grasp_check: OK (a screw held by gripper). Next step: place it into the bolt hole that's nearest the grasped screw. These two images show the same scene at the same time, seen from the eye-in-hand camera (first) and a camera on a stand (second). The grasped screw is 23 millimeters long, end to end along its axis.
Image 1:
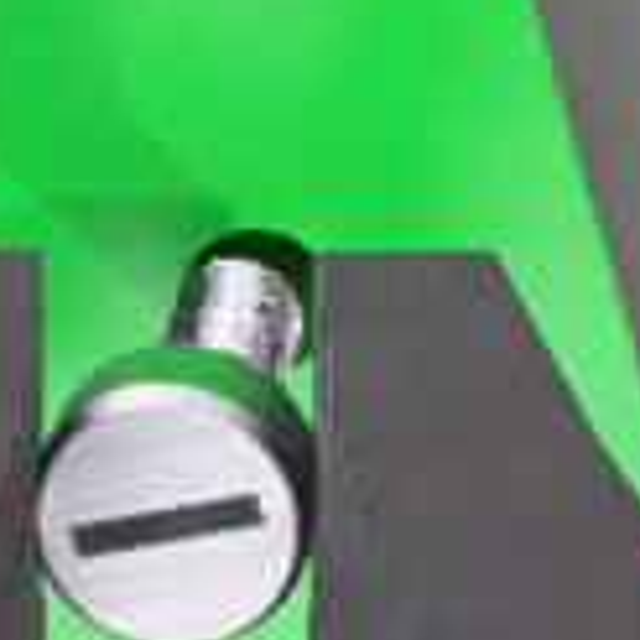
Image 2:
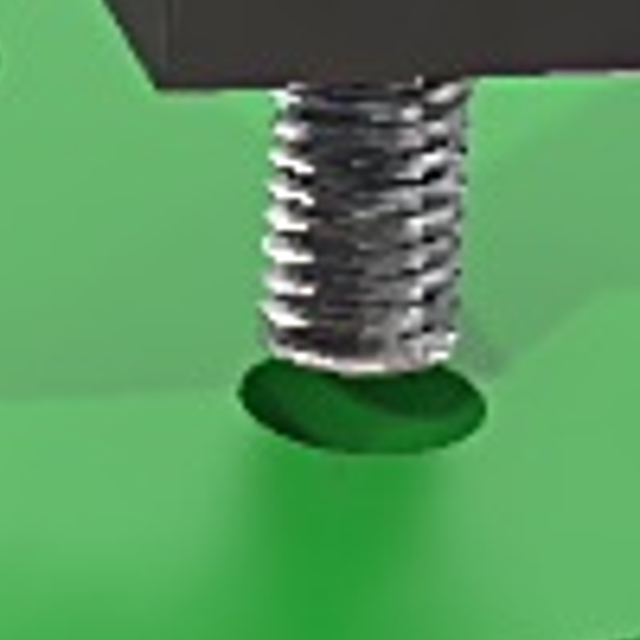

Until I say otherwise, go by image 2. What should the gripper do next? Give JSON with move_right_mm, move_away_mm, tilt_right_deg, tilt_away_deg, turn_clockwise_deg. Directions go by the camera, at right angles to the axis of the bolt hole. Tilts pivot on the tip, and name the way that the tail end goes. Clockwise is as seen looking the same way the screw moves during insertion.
{"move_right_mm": 0.4, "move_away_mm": -0.7, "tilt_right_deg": 2, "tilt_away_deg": -5, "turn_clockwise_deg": 0}
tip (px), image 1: [239, 316]
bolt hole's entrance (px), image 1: [256, 304]
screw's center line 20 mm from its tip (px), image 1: [179, 490]
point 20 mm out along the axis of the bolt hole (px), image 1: [248, 476]
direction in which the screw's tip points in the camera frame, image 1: [0.14, -0.23, 0.96]
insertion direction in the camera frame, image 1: [0.04, -0.23, 0.97]
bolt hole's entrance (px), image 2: [362, 400]
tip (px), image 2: [355, 345]
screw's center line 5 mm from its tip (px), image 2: [365, 187]
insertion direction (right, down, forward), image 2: [-0.02, 0.89, 0.45]
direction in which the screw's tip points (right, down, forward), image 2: [-0.01, 0.93, 0.36]
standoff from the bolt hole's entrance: 1.4 mm
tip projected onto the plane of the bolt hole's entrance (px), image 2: [351, 388]
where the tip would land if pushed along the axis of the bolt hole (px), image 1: [239, 305]
